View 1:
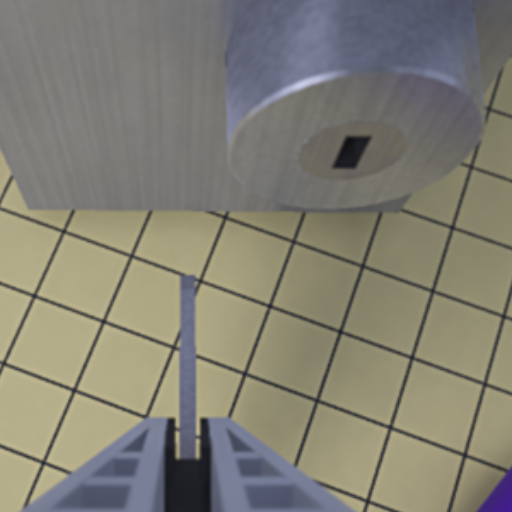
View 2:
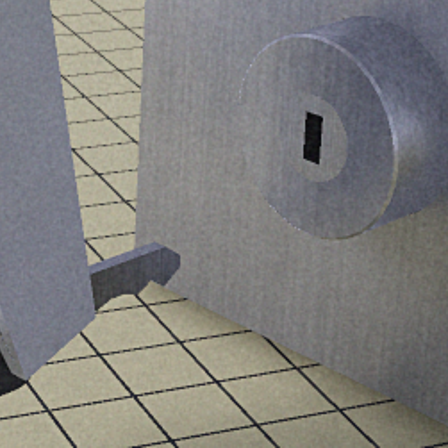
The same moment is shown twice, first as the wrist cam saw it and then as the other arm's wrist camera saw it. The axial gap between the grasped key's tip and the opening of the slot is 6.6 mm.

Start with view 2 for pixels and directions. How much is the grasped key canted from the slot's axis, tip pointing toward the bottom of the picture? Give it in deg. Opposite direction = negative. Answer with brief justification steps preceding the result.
Tip at (174, 258)
10 mm back along its center line: (123, 277)
If it were straight, that would be at (123, 277)
The difference has a component of 0.0 px toward the bottom of the picture
At about 7.32 px/mm, that's 0.0 / 7.32 = 0.0 mm
Its back end leans asin(0.0 / 10) = 0° that way
=> 0
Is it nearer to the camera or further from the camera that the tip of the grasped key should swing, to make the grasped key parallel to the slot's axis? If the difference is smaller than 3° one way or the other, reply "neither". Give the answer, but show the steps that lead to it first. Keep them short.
If it were straight, the grasped key would be seen about 49° from end-on
It's seen about 49° from end-on
Its back end leans 49 - 49 = 0°
=> neither
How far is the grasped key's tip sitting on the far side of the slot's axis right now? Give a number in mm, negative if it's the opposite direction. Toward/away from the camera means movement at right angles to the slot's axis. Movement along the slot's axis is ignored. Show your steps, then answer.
View 2: tip at (174, 258), slot at (313, 137)
View 1: tip at (187, 277), slot at (351, 152)
Let g be the gap along the axis, d the offset away from view 2's camera, and s the offset downward in view 2
s ≈ 9.2 mm
In view 2 it looks 24.1 mm out along the axis: 0.7 g + 0.72 d - 0.02 s = 24.1
In view 1 it looks -23.9 mm across the axis (right is positive): -0.96 d + 0.27 s = -23.9
Solving: g = 6.4 mm, d = 27.5 mm
=> 27.5
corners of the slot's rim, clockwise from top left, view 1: (345, 135), (372, 135), (355, 168), (331, 168)
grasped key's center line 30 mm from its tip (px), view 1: (187, 487)
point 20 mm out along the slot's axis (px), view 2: (209, 172)
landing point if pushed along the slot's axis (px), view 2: (206, 246)
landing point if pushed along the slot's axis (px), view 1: (187, 235)
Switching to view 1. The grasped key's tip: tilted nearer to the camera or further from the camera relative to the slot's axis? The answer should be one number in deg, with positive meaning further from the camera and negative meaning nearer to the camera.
0
